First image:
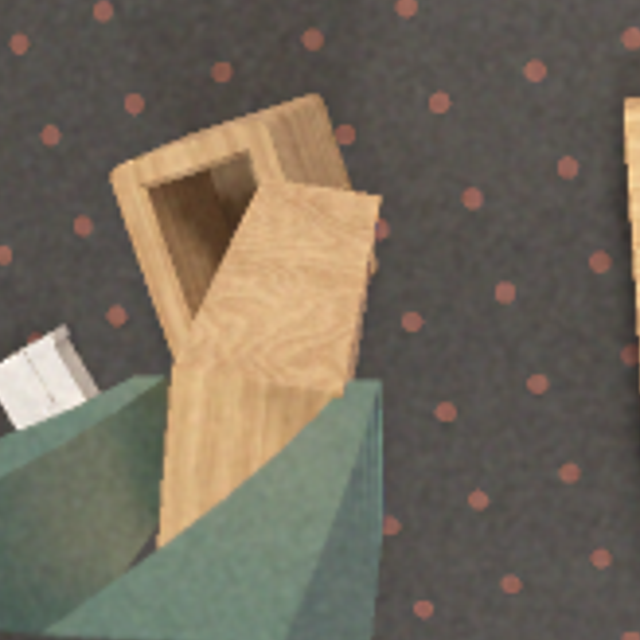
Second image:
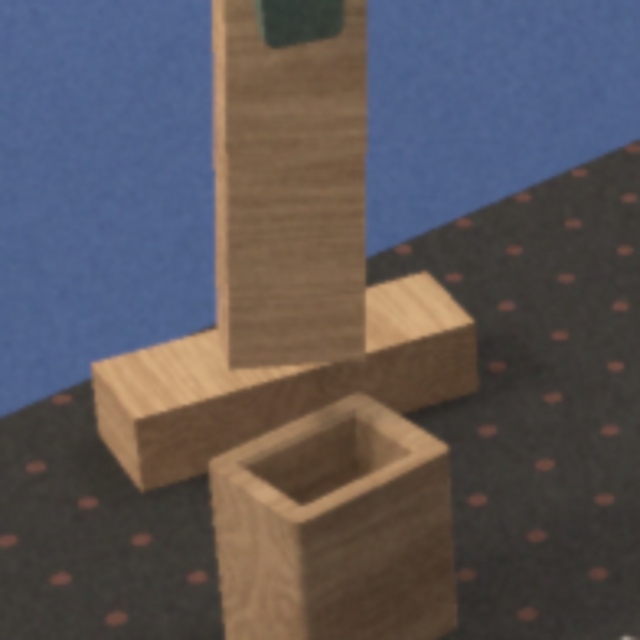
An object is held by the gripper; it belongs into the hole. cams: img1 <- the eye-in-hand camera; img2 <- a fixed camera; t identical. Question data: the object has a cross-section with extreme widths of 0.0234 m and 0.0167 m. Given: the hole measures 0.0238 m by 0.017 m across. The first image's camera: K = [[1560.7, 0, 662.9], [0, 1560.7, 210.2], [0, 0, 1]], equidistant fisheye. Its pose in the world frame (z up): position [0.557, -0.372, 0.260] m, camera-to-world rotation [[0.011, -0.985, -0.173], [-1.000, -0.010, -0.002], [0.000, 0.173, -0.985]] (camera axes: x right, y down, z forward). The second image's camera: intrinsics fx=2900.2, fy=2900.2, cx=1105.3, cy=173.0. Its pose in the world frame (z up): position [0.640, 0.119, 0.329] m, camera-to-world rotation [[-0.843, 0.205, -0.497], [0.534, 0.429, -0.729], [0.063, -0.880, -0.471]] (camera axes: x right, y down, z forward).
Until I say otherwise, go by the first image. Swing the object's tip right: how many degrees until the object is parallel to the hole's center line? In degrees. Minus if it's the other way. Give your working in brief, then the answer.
Tip at (310, 266)
50 mm back along its center line: (269, 405)
If it were straight, that would be at (213, 359)
The difference has a component of 51.8 px right
At about 8.61 px/mm, that's 51.8 / 8.61 = 6.0 mm
Its tail end leans asin(6.0 / 50) = 7° that way, so its tip points left
Final answer: 7
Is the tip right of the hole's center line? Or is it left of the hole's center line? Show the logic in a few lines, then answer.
Tip at (310, 266), hole at (219, 247)
Gap along the axis ≈ 13.0 mm
Pushed straight in, it lands at (330, 248)
Its miss has a component of 110.5 px right
Scale that way ≈ 6.4 px/mm
Offset = 110.5 / 6.4 = 17.3 mm
Final answer: right
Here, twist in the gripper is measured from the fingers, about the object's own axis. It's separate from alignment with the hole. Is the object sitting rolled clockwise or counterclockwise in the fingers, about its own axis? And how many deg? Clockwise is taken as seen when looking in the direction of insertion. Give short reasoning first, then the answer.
Across its tip, its midline runs from (253, 257) to (369, 275)
Square in the fingers, that would run from (252, 268) to (369, 264)
So it's rolled about 11° clockwise
Final answer: clockwise, 11 degrees
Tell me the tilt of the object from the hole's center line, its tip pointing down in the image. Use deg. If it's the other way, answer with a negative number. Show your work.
Tip at (310, 266)
50 mm back along its center line: (269, 405)
If it were straight, that would be at (213, 359)
The difference has a component of 46.3 px down in the image
At about 8.69 px/mm, that's 46.3 / 8.69 = 5.3 mm
Its tail end leans asin(5.3 / 50) = 6° that way, so its tip points up in the image
Final answer: -6
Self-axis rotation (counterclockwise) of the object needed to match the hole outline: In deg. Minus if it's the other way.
28
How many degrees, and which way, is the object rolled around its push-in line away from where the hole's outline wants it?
28° clockwise.
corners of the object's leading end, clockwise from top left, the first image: (262, 177), (380, 196), (358, 351), (244, 334)
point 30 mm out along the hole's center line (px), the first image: (158, 292)
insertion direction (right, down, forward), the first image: [0.00, -0.17, 0.98]
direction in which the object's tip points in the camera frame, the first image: [-0.12, -0.28, 0.95]
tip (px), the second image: (290, 347)
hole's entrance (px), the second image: (329, 455)
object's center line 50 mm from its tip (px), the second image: (289, 80)
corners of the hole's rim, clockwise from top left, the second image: (243, 463), (354, 411), (414, 448), (302, 502)
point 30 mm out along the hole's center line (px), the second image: (318, 309)
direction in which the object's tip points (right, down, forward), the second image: [-0.09, 0.94, 0.32]
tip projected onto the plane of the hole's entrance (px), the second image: (295, 408)
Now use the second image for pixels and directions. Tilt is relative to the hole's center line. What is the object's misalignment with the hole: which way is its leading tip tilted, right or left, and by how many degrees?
Left, 4 degrees
